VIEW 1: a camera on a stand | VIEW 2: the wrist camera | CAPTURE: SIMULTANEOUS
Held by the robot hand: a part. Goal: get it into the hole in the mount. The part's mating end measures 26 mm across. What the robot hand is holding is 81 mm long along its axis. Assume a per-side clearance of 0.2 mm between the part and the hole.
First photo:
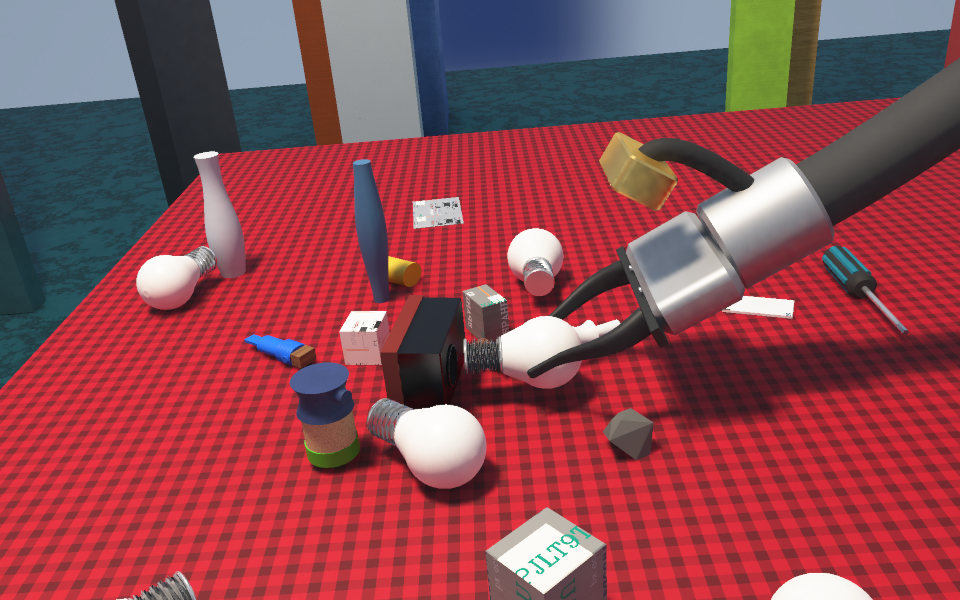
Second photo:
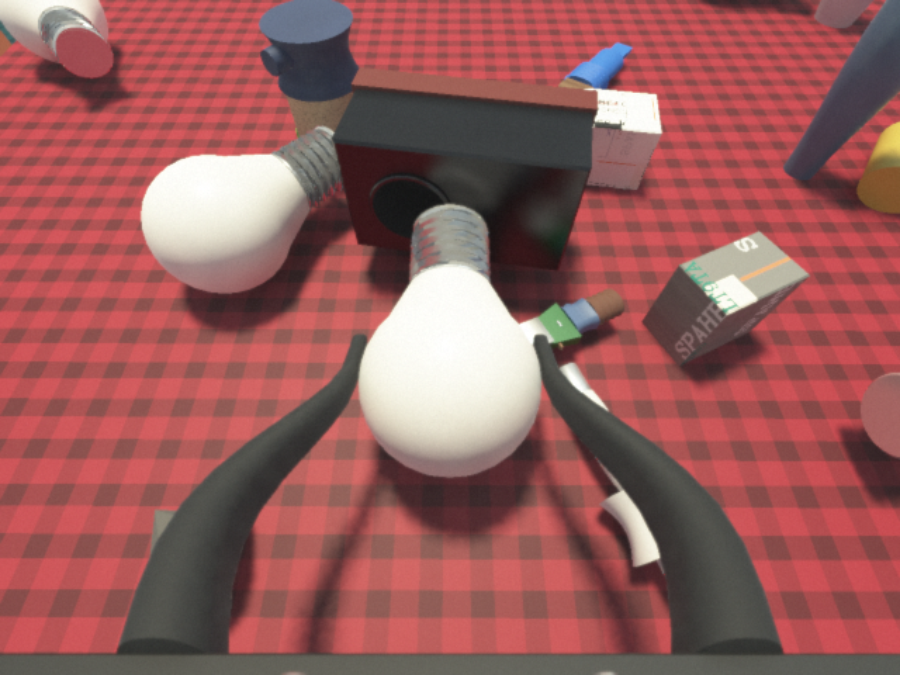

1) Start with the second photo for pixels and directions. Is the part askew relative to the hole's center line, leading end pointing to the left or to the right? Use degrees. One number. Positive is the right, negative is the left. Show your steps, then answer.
Leading end at [450, 231]
50 mm back along its center line: [450, 362]
If it were straight, that would be at [419, 358]
The difference has a component of 30.1 px to the right
At about 3.52 px/mm, that's 30.1 / 3.52 = 8.6 mm
Its back end leans asin(8.6 / 50) = 10° that way, so its leading end points to the left
Final answer: -10
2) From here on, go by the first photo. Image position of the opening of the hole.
[453, 365]
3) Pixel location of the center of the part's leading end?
[464, 356]
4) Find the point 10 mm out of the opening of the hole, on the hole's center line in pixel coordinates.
[468, 366]
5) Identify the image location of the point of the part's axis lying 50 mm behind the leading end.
[537, 352]
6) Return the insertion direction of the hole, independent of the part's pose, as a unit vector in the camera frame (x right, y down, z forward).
[-0.99, 0.00, 0.17]
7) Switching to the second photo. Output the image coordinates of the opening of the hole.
[410, 211]
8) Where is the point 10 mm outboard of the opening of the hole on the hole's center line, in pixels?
[403, 232]
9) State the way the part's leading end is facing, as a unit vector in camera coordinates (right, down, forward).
[0.00, -0.87, 0.50]
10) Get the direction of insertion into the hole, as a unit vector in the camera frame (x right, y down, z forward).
[0.17, -0.84, 0.51]
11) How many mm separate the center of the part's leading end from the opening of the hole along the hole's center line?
4.8 mm
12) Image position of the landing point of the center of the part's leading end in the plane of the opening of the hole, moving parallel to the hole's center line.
[452, 220]
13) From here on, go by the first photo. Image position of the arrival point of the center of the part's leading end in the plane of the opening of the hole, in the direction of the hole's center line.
[457, 356]
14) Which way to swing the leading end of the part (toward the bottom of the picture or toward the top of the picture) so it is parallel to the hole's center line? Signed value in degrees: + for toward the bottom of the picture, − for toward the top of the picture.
-4
